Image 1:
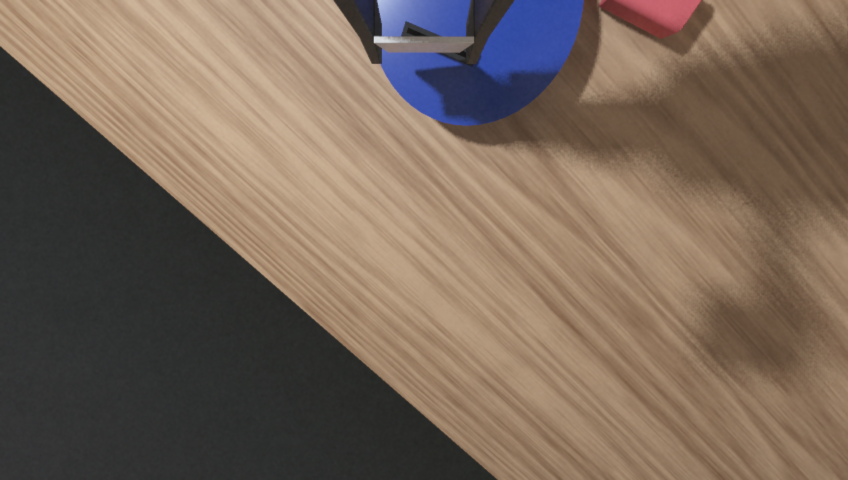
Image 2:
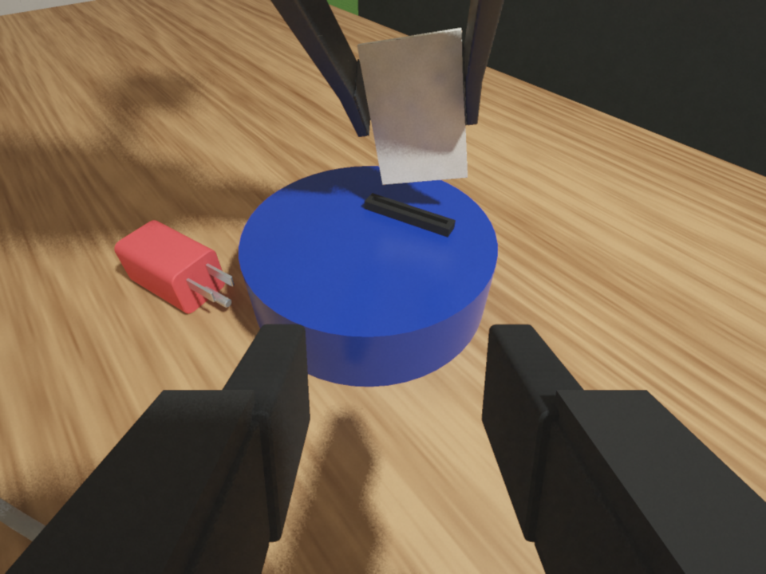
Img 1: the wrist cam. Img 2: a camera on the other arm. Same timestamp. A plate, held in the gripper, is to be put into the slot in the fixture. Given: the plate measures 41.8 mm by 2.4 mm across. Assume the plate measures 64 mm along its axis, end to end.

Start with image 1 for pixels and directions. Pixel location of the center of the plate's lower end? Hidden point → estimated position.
(424, 50)
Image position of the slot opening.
(438, 43)
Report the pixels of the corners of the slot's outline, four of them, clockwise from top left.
(408, 27), (471, 54), (469, 59), (406, 32)
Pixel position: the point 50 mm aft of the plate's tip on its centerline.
(424, 42)
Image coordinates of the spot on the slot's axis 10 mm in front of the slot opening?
(436, 40)
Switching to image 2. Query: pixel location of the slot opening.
(408, 209)
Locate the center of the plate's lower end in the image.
(424, 180)
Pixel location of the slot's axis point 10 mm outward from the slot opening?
(409, 193)
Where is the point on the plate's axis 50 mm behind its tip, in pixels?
(412, 74)
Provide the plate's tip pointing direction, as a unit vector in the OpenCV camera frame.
[0.17, 0.74, 0.65]
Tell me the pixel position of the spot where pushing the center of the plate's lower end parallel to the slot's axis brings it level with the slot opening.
(422, 204)
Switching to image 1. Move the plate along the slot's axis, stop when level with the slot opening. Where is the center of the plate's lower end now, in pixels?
(428, 53)
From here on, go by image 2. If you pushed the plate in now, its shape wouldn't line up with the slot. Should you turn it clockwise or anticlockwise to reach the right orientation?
Turn it clockwise.
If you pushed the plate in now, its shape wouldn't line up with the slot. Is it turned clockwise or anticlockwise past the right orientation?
It's turned anticlockwise past it.
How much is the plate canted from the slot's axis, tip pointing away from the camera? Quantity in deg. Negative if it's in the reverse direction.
-4
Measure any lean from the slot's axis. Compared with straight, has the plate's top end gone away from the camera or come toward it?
Away
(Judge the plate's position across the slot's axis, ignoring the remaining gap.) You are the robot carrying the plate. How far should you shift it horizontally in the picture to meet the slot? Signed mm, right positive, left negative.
-6.6 mm
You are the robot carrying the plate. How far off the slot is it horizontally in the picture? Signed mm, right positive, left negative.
+6.6 mm
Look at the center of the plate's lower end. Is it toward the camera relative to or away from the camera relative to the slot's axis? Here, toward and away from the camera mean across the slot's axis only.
Away
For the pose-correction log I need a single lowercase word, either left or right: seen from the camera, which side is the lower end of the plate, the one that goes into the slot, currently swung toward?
right
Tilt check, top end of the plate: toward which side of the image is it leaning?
Left
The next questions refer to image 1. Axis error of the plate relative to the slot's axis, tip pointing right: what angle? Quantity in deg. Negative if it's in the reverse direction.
-10
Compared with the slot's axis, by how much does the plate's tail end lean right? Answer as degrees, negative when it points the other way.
+10
